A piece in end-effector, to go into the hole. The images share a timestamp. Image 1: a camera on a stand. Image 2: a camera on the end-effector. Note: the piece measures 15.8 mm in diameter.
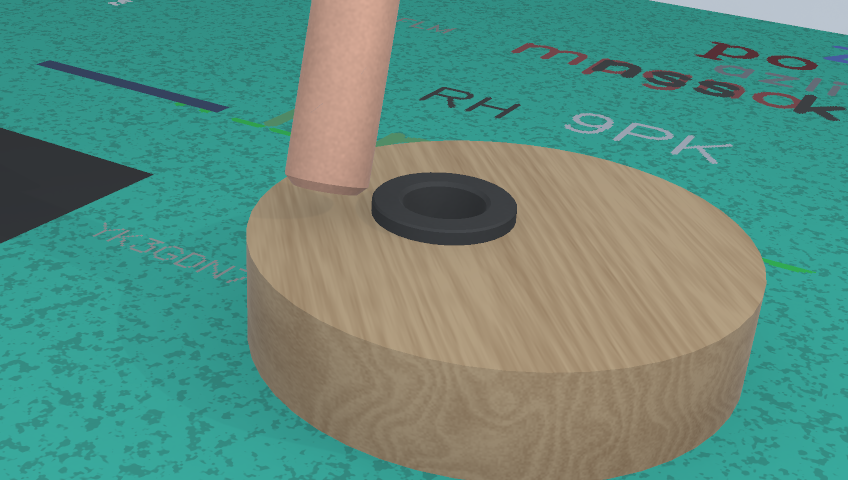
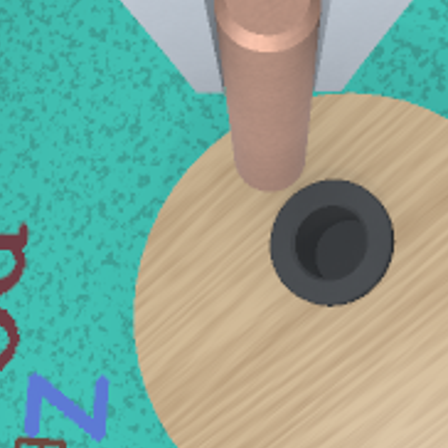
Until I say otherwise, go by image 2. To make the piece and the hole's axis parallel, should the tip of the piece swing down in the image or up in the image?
Up
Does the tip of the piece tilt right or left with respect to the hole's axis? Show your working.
Tip at (270, 160)
50 mm back along its center line: (268, 67)
If it were straight, that would be at (173, 83)
The difference has a component of 89.7 px right
At about 5.4 px/mm, that's 89.7 / 5.4 = 16.6 mm
Its tail end leans asin(16.6 / 50) = 19° that way, so its tip points left
Final answer: Left
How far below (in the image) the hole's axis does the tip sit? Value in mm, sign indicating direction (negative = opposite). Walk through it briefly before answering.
Tip at (270, 160), hole at (328, 241)
Gap along the axis ≈ 2.2 mm
Pushed straight in, it lands at (273, 162)
Its miss has a component of 82.9 px up in the image
Scale that way ≈ 4.4 px/mm
Offset = 82.9 / 4.4 = 18.8 mm
Final answer: -18.8
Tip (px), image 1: (325, 189)
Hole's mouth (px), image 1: (444, 199)
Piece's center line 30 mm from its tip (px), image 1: (351, 28)
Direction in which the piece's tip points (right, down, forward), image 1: [-0.17, 0.98, 0.13]
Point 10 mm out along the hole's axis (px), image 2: (315, 232)
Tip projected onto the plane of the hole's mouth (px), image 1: (325, 199)
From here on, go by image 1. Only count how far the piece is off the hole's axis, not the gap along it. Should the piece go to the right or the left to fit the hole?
It should go to the right.
